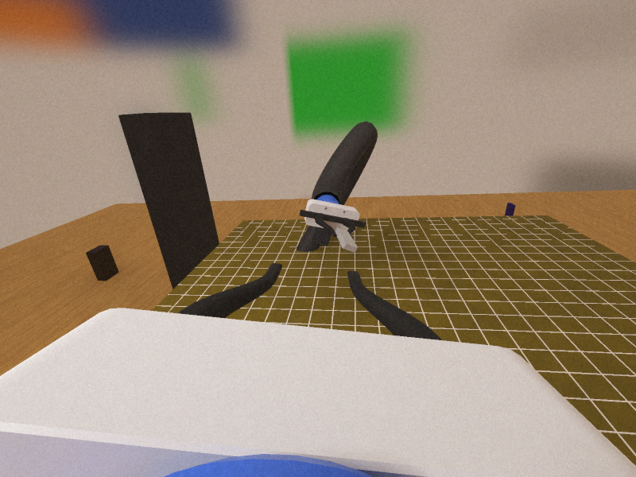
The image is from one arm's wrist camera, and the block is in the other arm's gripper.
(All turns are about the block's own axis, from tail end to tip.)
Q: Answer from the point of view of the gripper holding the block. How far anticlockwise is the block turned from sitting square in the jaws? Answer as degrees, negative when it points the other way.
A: +10
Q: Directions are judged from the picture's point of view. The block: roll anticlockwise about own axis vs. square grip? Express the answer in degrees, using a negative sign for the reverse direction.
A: -10
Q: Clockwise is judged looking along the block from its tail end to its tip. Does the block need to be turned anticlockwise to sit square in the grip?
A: No
